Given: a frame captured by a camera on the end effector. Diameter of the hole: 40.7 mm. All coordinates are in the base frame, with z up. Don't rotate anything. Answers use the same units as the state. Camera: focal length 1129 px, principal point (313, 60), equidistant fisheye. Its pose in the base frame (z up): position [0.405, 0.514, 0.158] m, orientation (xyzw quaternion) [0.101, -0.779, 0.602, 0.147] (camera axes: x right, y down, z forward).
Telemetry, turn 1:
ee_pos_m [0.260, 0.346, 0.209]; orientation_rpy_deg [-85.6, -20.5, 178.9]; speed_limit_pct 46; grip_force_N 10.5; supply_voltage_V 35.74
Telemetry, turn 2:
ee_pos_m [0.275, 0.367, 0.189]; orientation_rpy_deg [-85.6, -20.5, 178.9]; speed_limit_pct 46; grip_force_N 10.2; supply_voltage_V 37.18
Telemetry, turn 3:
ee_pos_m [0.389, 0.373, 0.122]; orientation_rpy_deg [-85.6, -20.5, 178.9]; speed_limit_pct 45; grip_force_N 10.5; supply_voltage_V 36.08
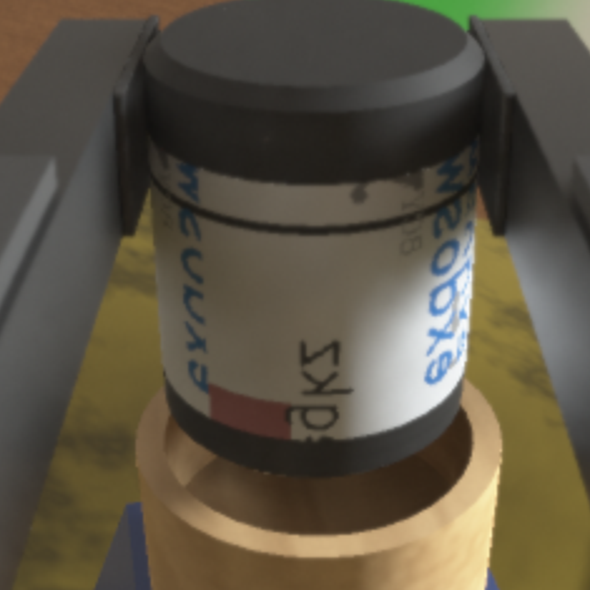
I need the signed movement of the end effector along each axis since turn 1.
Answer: [0.129, 0.027, -0.087]
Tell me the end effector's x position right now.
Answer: 0.389 m
